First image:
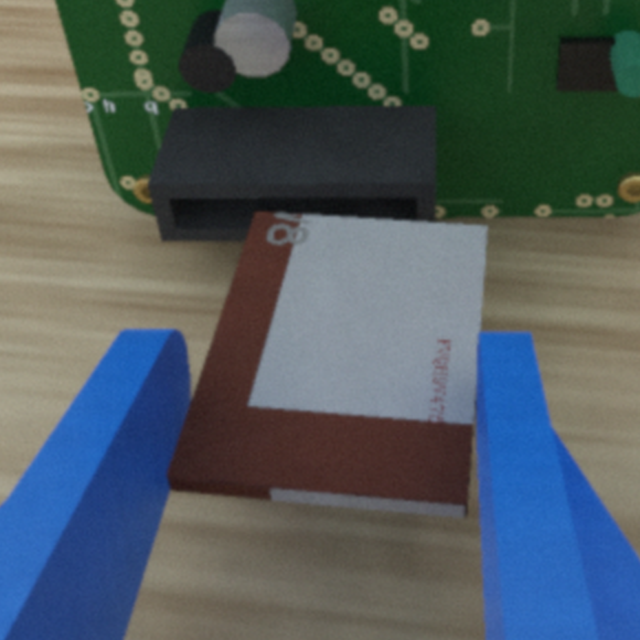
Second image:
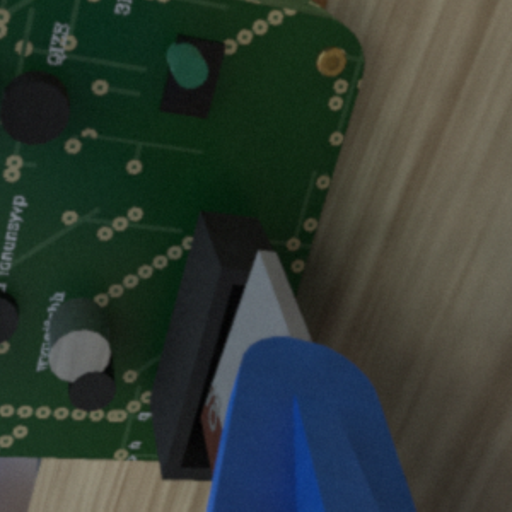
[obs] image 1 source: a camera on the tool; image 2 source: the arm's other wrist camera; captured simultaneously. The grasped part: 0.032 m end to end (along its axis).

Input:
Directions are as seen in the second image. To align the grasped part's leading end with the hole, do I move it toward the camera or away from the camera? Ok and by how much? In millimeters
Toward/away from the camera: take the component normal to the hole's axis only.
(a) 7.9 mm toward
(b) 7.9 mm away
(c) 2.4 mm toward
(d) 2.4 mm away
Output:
b
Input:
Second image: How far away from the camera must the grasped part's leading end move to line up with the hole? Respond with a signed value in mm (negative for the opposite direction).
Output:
7.9
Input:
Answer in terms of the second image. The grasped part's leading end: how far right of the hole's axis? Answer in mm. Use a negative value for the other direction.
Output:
3.1
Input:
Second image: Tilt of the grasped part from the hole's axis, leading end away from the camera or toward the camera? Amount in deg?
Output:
Toward, 4°
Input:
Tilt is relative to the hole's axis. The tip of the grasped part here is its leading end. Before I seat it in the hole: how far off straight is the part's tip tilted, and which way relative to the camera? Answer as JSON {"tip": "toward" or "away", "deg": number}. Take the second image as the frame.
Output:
{"tip": "toward", "deg": 4}
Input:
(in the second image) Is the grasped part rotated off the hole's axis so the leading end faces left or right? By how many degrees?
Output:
Right, 2°
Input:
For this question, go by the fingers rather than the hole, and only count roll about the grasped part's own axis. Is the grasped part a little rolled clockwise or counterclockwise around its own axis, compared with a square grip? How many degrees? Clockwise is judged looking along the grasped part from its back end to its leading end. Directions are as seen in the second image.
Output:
0°
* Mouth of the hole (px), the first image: (294, 213)
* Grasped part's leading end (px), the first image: (370, 224)
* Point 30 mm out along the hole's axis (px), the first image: (253, 452)
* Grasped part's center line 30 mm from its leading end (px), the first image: (319, 476)
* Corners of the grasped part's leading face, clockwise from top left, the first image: (255, 210), (487, 224), (486, 239), (258, 225)
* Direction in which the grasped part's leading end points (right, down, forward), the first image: [0.11, -0.64, 0.76]
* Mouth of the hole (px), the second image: (222, 379)
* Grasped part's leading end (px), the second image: (236, 336)
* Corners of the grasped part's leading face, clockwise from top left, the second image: (258, 249), (275, 251), (217, 416), (200, 415)
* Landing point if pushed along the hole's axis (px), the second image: (231, 319)
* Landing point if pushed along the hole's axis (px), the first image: (372, 205)
